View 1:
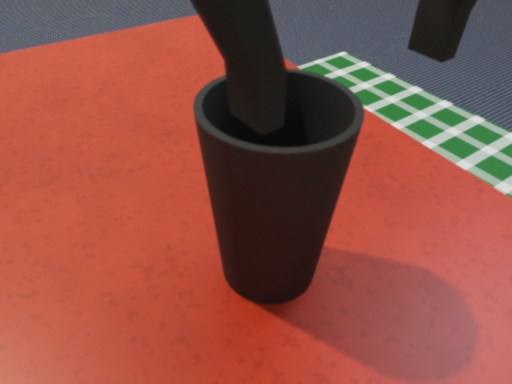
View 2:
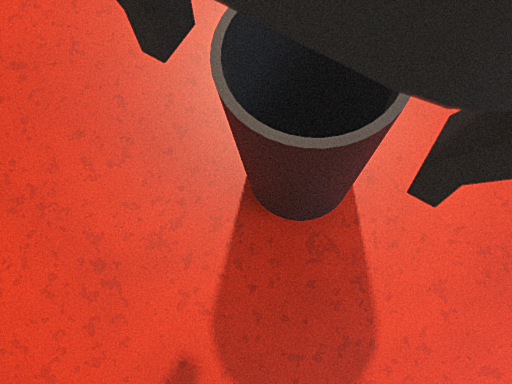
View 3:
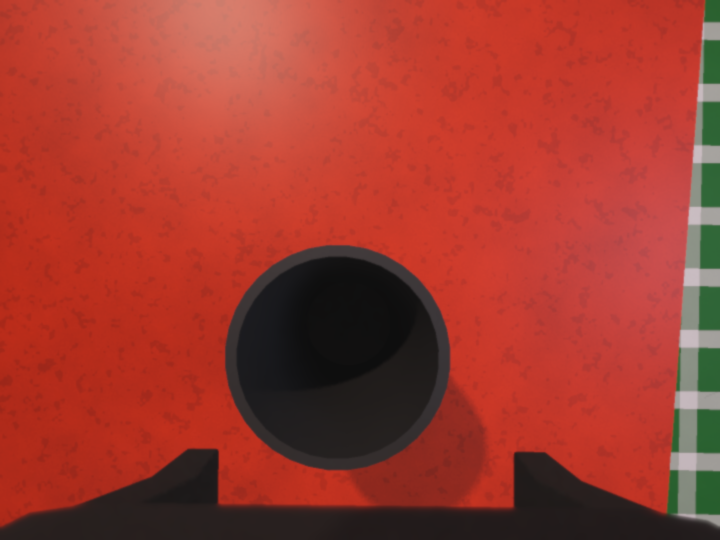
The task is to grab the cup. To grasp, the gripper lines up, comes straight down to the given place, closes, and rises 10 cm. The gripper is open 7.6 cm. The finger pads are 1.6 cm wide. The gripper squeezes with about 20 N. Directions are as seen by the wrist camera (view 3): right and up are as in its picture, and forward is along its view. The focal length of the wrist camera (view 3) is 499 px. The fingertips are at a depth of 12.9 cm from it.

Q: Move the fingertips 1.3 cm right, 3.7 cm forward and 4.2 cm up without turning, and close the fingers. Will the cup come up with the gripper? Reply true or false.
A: false

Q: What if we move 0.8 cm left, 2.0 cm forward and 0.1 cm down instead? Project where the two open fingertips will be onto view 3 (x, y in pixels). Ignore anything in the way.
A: (212, 456) and (467, 459)
